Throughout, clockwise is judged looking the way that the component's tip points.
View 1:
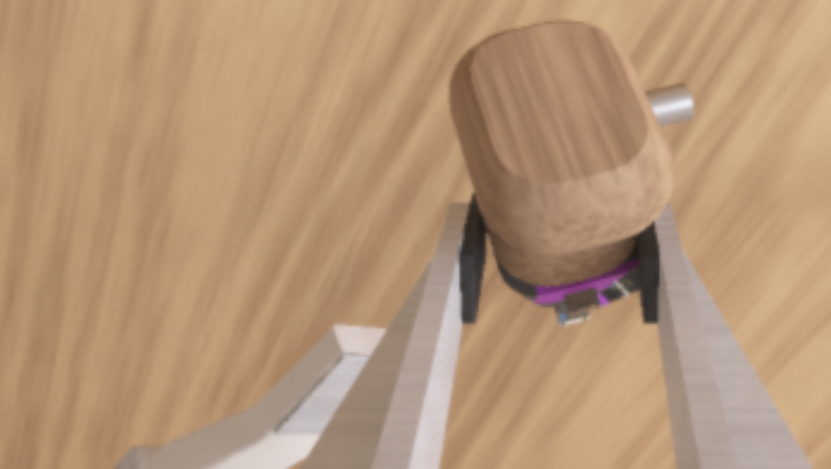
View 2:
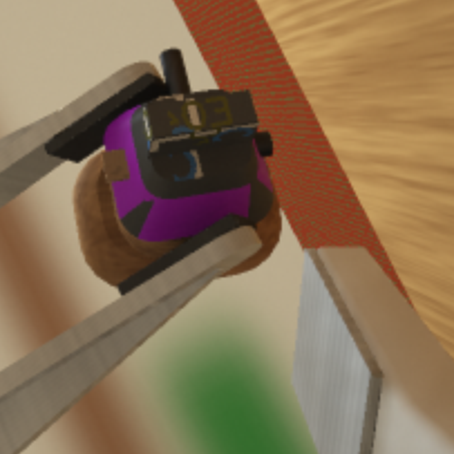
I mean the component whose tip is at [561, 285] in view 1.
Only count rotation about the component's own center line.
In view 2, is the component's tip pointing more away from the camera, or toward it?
Toward

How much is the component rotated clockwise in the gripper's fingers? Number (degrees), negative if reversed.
-16.7
